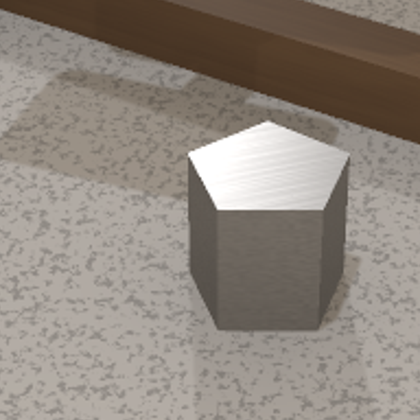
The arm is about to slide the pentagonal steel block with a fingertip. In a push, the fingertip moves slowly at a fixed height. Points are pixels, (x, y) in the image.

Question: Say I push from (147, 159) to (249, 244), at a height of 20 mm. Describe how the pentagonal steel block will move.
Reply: It slides, and turns counterclockwise by about 40° (seen from above).
